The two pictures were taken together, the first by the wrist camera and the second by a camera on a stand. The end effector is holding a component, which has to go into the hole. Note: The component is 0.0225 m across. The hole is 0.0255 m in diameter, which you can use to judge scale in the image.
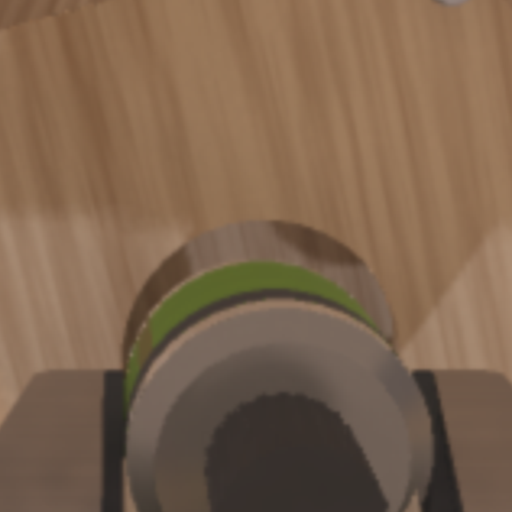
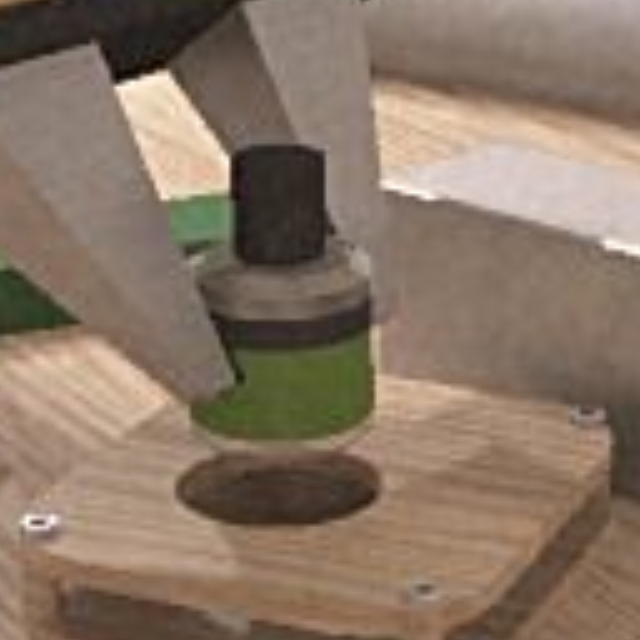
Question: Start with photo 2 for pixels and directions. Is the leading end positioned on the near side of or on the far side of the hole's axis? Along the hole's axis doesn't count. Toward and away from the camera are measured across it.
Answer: Far side
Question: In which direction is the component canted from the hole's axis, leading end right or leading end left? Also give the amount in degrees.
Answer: 0°
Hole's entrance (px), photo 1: (260, 358)
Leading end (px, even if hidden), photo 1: (253, 381)
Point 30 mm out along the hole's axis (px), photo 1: (298, 462)
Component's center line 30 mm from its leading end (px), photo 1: (292, 498)
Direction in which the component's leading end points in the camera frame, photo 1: [0.00, -0.30, 0.95]
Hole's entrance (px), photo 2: (279, 485)
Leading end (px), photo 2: (281, 434)
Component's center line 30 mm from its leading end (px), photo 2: (278, 199)
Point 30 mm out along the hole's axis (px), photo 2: (276, 251)
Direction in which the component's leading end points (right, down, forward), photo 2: [0.00, 0.97, 0.22]
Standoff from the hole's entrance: 6 mm
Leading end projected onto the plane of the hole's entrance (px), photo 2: (282, 481)
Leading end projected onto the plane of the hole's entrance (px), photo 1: (248, 363)
